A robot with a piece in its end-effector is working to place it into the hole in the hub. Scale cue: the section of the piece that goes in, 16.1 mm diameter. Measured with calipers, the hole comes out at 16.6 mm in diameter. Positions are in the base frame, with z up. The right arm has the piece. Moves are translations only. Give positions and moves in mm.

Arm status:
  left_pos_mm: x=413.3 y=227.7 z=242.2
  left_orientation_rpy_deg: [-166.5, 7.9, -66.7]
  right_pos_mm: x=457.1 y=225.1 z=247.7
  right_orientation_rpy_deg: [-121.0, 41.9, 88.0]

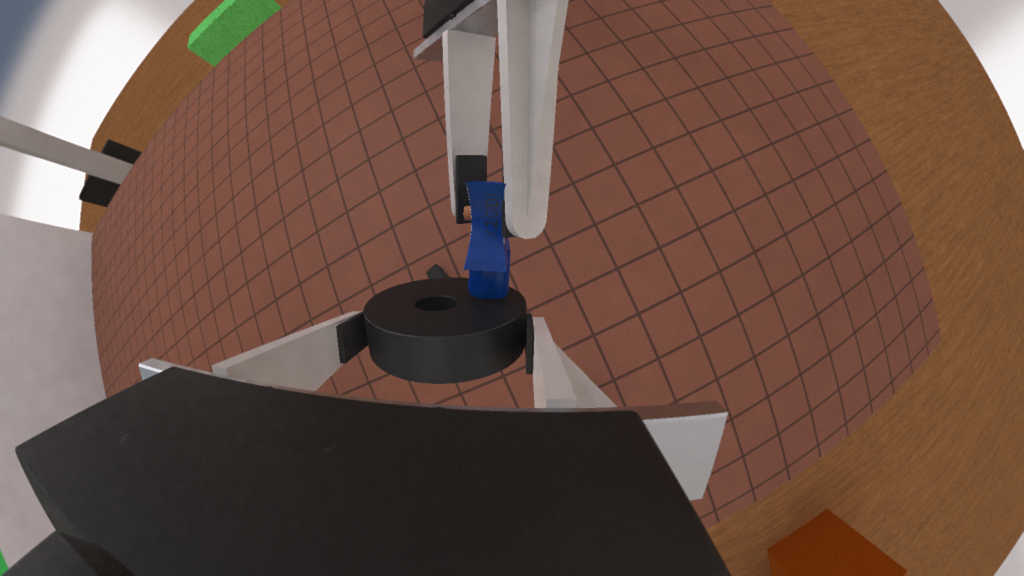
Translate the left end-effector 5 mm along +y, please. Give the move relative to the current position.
x=0.0 y=5.0 z=0.0
